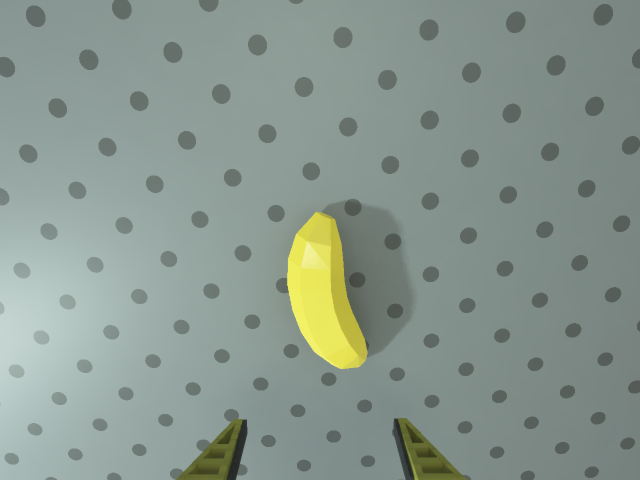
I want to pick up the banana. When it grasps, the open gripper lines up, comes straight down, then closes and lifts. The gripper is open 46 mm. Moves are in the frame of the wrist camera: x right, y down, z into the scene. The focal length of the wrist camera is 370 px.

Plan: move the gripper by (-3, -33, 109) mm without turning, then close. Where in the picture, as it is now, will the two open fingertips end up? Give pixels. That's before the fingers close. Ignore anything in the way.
(278, 281) and (353, 281)

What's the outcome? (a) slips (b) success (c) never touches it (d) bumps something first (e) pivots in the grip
b

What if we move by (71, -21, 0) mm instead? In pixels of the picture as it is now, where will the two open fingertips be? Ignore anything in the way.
(471, 360) and (617, 359)

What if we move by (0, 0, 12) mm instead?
(254, 408) and (386, 408)

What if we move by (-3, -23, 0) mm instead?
(238, 353) and (384, 352)

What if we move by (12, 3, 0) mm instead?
(285, 435) and (431, 434)

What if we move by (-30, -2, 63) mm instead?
(210, 355) and (304, 355)

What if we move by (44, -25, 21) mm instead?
(375, 329) and (499, 329)

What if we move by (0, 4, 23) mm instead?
(259, 407) and (381, 406)
